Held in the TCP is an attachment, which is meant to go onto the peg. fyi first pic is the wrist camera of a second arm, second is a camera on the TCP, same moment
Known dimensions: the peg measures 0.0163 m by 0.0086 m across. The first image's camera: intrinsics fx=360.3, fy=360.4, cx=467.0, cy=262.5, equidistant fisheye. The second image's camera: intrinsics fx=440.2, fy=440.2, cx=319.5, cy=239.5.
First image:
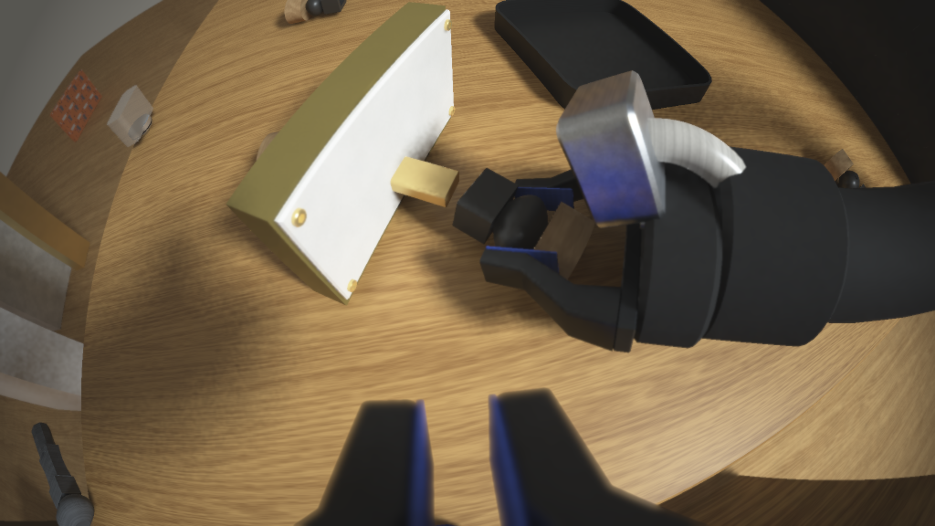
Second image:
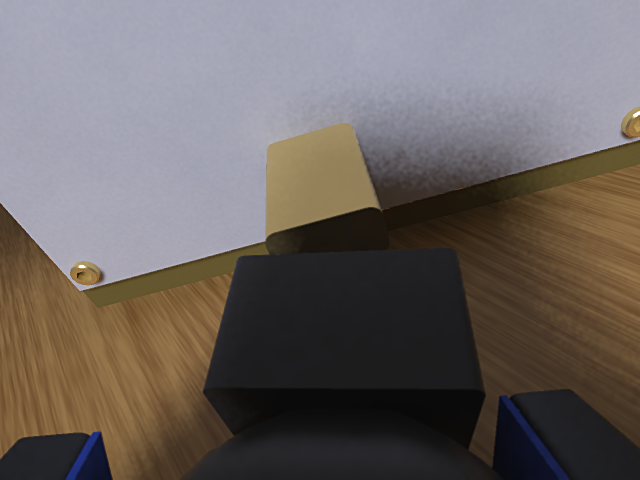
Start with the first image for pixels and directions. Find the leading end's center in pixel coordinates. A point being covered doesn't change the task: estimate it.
(469, 196)

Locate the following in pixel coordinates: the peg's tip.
(452, 189)

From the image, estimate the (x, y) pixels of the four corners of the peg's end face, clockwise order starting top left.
(459, 169), (459, 181), (445, 209), (444, 198)

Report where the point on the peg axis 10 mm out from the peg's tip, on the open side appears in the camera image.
(474, 195)

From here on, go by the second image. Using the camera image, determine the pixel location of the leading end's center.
(348, 296)

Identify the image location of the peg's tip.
(328, 244)

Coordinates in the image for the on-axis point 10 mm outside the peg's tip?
(336, 297)

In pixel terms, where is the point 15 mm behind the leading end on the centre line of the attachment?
(345, 413)

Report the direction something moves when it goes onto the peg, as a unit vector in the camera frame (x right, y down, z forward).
[-0.09, -0.62, 0.78]

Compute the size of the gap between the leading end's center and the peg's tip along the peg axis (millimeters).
7.4 mm

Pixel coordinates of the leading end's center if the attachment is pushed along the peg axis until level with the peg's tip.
(341, 258)

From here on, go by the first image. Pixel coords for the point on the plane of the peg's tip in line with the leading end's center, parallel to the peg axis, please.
(453, 191)

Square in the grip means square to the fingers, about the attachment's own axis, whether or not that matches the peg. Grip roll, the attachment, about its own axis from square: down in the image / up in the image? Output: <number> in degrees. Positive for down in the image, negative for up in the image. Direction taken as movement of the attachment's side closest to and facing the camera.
7

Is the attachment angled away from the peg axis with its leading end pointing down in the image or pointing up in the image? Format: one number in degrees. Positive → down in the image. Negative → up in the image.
-12

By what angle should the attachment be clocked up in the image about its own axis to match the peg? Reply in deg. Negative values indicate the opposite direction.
-8

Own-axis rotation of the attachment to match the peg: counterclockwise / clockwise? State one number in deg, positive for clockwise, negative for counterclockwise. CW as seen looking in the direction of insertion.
-8

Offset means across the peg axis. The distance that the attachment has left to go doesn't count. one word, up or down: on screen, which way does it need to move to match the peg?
up

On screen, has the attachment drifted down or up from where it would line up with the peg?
Down

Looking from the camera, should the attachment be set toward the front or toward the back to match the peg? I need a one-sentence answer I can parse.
It should be set toward the front.

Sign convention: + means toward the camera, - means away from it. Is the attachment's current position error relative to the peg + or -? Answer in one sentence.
The error is -.
